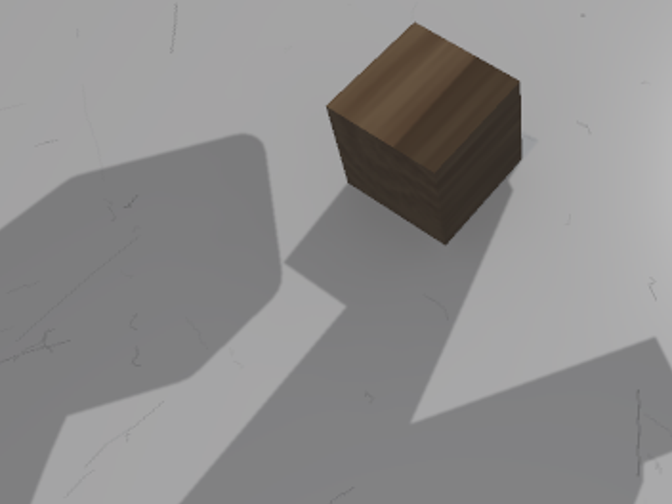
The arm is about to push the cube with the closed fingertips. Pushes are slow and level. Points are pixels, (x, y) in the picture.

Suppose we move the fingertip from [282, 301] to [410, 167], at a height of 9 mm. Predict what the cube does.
It slides along with almost no turn.
